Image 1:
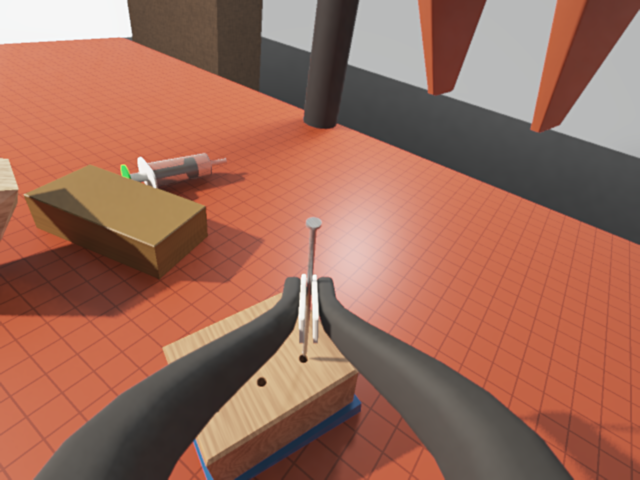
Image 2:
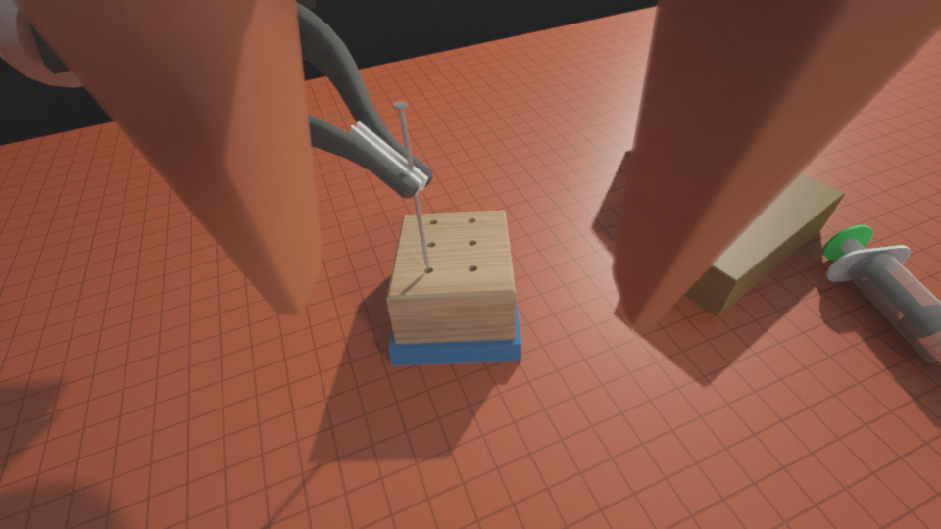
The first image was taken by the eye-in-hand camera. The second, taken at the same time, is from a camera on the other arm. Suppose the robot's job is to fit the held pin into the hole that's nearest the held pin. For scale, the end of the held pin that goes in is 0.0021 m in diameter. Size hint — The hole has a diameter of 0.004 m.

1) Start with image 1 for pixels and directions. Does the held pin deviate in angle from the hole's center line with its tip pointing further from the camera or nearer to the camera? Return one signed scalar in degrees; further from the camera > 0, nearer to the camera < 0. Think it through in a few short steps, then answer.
If it were straight, the held pin would be seen about 30° from end-on
It's seen about 30° from end-on
Its tail end leans 30 - 30 = 0°
Answer: 0
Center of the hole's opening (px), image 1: (303, 358)
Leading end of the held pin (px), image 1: (304, 356)
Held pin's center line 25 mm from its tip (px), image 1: (306, 321)
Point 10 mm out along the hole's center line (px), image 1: (303, 345)
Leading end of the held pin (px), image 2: (427, 268)
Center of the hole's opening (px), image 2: (428, 270)
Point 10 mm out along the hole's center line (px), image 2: (426, 252)
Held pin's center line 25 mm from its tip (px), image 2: (419, 220)
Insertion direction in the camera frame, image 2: [0.05, 0.79, 0.62]
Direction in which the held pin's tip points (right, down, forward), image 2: [0.07, 0.76, 0.64]
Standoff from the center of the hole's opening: 1.5 mm
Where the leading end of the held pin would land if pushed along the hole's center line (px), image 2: (428, 270)
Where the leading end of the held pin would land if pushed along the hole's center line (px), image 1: (304, 358)
